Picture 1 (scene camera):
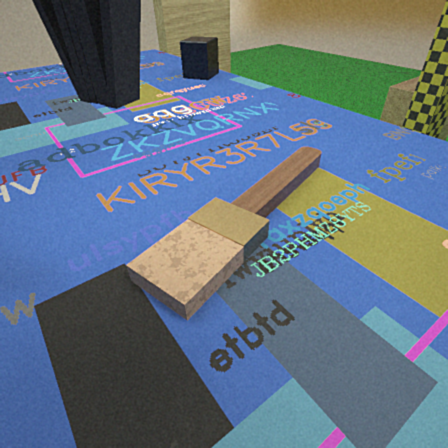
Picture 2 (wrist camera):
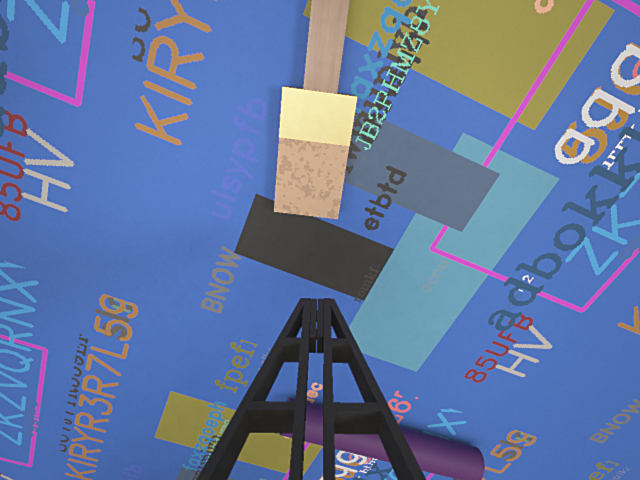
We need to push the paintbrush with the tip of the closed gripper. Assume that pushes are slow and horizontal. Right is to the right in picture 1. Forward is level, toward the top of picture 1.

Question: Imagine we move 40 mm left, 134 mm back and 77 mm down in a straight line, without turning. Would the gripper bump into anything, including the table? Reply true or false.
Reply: false
